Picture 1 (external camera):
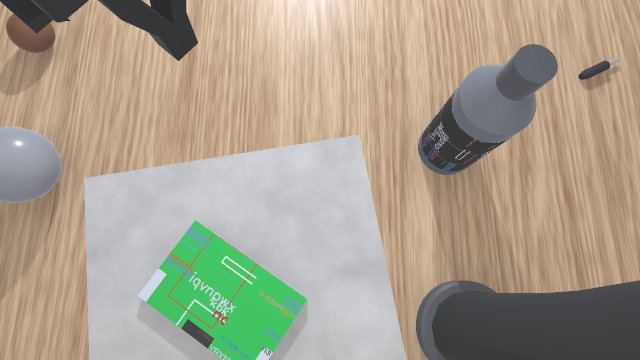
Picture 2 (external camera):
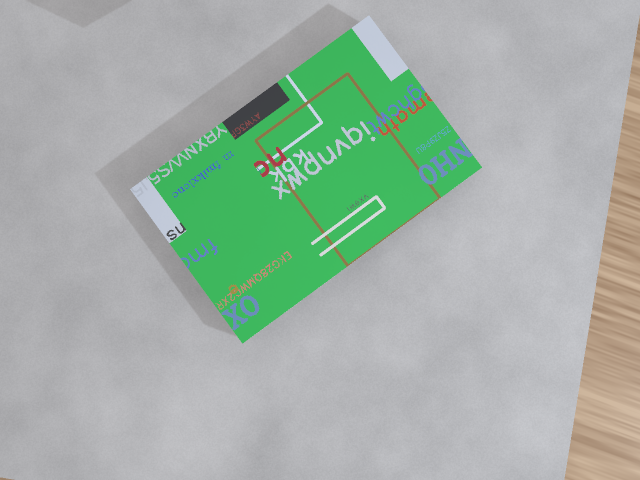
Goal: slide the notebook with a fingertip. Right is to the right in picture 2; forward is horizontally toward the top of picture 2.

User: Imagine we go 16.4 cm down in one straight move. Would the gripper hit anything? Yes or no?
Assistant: Yes
